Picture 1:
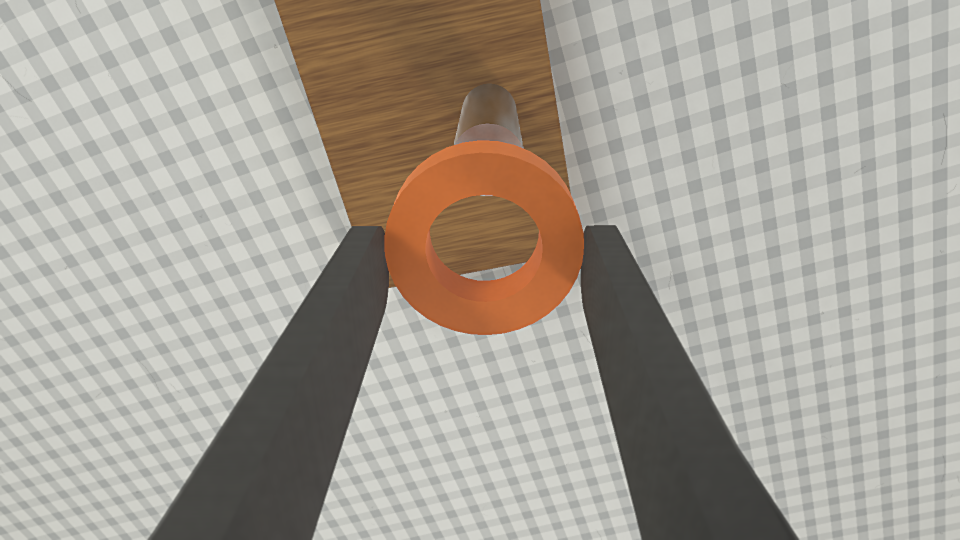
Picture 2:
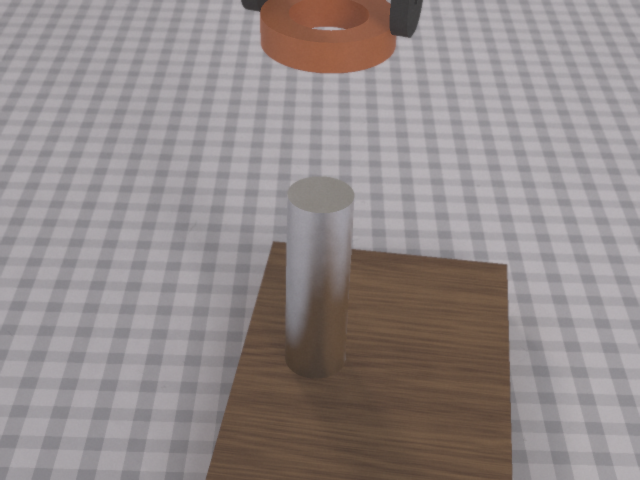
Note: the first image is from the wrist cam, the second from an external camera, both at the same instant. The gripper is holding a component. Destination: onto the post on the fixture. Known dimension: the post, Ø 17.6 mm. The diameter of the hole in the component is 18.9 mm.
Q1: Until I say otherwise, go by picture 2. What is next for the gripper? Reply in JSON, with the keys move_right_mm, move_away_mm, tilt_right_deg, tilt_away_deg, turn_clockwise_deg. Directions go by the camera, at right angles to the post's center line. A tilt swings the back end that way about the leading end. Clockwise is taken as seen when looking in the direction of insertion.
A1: {"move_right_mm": -0.4, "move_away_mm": -0.3, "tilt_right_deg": 0, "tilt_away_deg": 0, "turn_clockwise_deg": 0}
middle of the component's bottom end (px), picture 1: (484, 232)
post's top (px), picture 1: (487, 160)
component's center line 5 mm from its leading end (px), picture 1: (484, 244)
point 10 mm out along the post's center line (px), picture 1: (487, 173)
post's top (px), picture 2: (320, 194)
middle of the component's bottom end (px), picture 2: (328, 43)
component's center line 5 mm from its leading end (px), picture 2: (328, 23)
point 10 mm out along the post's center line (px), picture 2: (322, 161)
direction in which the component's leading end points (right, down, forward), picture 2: [-0.02, 0.81, 0.58]
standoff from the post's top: 43 mm
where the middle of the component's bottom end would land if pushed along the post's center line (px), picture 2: (322, 193)
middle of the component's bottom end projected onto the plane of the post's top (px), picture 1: (486, 162)
